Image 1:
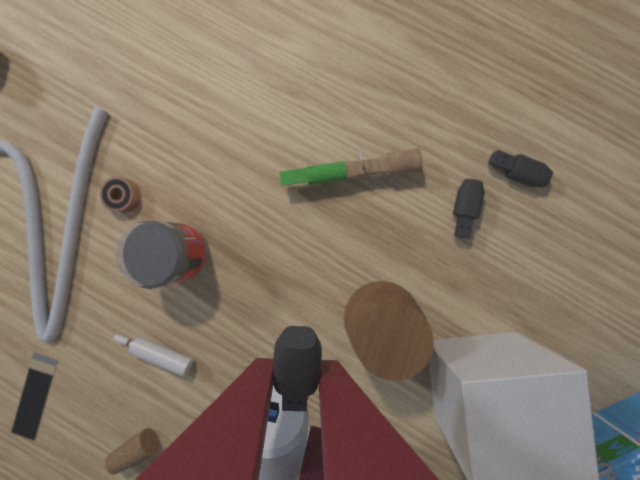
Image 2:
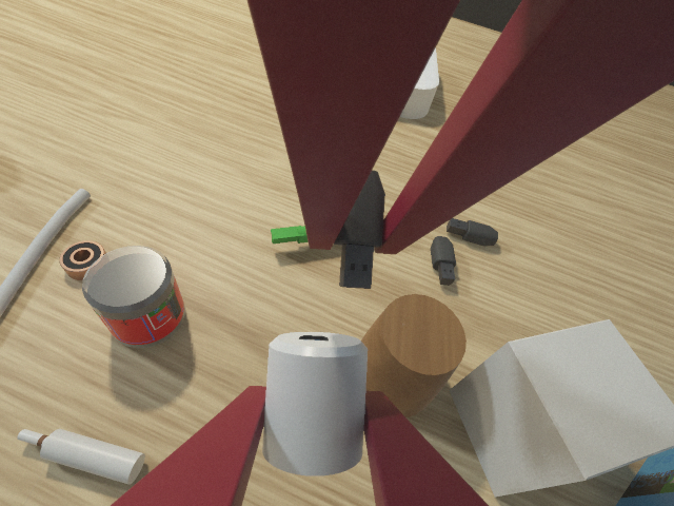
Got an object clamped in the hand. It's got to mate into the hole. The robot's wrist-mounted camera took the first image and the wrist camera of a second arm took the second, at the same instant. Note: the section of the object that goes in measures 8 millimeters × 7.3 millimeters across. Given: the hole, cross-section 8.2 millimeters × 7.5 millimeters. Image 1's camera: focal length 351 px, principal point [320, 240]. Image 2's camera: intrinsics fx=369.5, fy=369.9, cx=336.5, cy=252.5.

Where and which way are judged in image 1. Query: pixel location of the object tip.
[294, 400]

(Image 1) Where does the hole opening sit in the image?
[268, 410]

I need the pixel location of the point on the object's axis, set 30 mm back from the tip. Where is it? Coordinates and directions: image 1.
[298, 343]

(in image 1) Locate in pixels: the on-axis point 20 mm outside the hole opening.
[267, 378]

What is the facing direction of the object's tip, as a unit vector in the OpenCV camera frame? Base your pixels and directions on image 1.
[-0.08, 0.81, 0.58]

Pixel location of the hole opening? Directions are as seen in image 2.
[313, 337]

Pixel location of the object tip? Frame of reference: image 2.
[353, 287]

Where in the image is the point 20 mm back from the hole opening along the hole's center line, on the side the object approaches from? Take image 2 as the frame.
[317, 267]

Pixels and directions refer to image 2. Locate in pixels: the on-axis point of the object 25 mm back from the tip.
[359, 199]

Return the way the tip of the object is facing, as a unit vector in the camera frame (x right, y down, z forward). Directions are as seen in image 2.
[-0.07, 1.00, -0.05]

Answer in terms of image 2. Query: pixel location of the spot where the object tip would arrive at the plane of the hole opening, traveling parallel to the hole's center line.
[350, 341]

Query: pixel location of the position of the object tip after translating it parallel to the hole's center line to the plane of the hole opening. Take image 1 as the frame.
[293, 423]

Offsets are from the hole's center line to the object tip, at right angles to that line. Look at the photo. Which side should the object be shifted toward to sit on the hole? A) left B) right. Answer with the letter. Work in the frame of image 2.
A

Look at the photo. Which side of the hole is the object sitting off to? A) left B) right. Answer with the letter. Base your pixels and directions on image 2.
B

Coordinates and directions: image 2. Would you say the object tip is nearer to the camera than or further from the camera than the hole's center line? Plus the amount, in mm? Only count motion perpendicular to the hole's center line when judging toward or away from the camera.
Nearer, 2.0 mm

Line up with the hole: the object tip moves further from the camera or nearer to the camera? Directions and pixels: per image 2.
Further

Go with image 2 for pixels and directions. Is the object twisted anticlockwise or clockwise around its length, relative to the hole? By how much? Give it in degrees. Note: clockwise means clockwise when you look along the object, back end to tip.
Anticlockwise, 13 deg

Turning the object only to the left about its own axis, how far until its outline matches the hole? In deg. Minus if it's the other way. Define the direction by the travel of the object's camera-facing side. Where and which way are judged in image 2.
13

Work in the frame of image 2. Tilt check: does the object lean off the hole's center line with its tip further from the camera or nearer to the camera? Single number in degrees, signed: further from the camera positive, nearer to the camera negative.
0
